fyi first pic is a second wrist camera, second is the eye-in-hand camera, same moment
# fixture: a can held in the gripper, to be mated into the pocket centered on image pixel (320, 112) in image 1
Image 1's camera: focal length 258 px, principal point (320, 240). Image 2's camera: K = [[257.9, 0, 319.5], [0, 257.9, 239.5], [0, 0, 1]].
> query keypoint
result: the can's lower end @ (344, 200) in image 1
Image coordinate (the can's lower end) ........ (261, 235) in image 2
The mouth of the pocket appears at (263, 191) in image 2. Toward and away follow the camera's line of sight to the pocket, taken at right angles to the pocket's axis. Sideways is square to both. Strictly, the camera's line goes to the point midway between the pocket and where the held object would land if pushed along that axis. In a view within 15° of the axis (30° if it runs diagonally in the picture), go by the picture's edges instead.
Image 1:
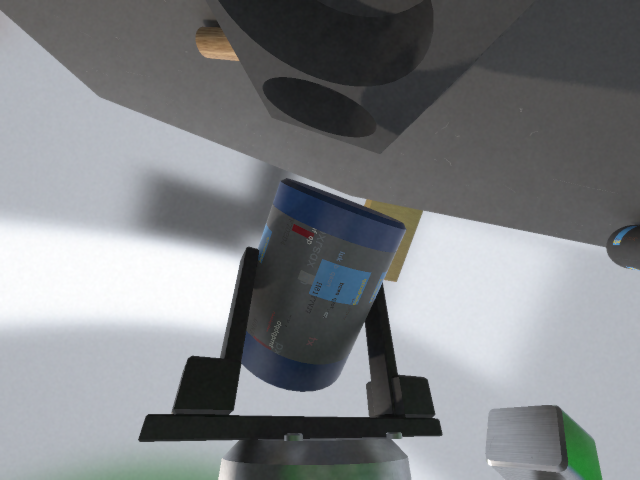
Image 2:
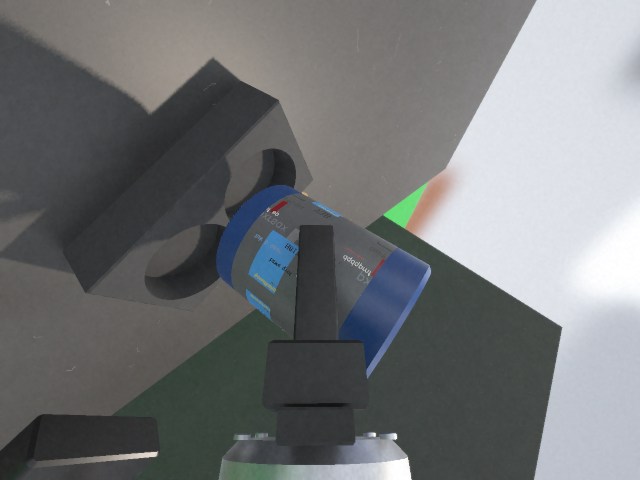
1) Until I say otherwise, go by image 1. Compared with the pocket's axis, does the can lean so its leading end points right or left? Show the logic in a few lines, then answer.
Leading end at (344, 200)
50 mm back along its center line: (308, 292)
If it were straight, that would be at (312, 297)
The difference has a component of 4.1 px left
At about 1.98 px/mm, that's 4.1 / 1.98 = 2.1 mm
Its back end leans asin(2.1 / 50) = 2° that way, so its leading end points right
Answer: right
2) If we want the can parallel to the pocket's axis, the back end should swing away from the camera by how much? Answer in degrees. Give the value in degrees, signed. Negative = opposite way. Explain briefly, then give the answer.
Leading end at (344, 200)
50 mm back along its center line: (308, 292)
If it were straight, that would be at (312, 297)
The difference has a component of 3.3 px away from the camera
At about 0.68 px/mm, that's 3.3 / 0.68 = 4.9 mm
Its back end leans asin(4.9 / 50) = 6° that way, so its leading end points toward the camera
Answer: -6
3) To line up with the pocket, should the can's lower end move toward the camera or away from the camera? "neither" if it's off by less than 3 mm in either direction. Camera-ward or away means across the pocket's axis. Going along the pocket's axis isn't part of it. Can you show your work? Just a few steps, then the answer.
Image 1: leading end at (344, 200), pocket at (320, 112)
Image 2: leading end at (261, 235), pocket at (263, 191)
Let g be the gap along the axis, d the offset away from image 1's camera, and s the offset to the right in image 1
s ≈ 25.4 mm
In image 1 it looks 31.2 mm out along the axis: 0.95 g + 0.31 d - 0.03 s = 31.2
In image 2 it looks 20.1 mm across the axis (down is positive): -0.98 d - 0.21 s = 20.1
Solving: g = 42.1 mm, d = -26.0 mm
Answer: away
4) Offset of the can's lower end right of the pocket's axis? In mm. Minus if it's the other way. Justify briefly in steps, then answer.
Leading end at (344, 200), pocket at (320, 112)
Gap along the axis ≈ 42.2 mm
Pushed straight in, it lands at (374, 110)
Its miss has a component of 51.0 px right
Scale that way ≈ 2.01 px/mm
Offset = 51.0 / 2.01 = 25.4 mm
Answer: 25.4
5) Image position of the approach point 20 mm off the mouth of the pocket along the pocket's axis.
(308, 148)
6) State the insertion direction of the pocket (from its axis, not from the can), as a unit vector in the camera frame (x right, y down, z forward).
[0.31, -0.94, -0.11]
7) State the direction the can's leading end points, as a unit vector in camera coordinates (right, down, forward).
[0.35, -0.91, -0.21]
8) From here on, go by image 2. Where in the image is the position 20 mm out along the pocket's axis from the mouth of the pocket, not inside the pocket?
(282, 205)
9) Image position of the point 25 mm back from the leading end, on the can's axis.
(295, 258)
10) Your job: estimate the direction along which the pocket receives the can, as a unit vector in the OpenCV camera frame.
[-0.73, -0.55, 0.41]
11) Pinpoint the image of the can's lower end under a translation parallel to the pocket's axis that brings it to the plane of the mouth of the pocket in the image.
(218, 197)
